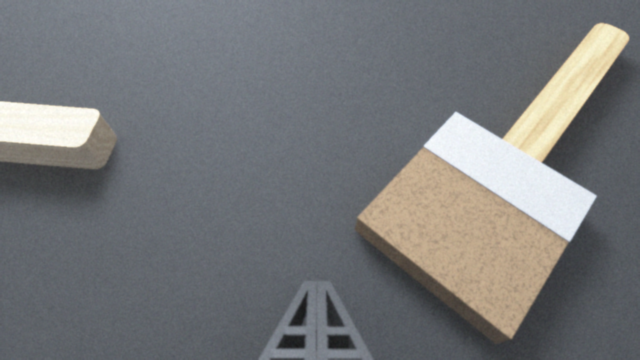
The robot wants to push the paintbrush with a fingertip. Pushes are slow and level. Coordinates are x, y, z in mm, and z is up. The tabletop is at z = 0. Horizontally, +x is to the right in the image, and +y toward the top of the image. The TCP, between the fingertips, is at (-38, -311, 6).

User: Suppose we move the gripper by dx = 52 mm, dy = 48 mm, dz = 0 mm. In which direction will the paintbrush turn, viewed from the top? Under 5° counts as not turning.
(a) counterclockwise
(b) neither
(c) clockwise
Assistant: c

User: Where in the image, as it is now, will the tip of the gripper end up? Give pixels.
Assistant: (439, 176)

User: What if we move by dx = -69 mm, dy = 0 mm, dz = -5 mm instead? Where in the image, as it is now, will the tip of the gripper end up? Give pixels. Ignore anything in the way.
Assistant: (131, 293)

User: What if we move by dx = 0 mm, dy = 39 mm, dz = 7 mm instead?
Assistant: (317, 188)

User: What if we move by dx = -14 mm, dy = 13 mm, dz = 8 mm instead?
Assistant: (278, 248)
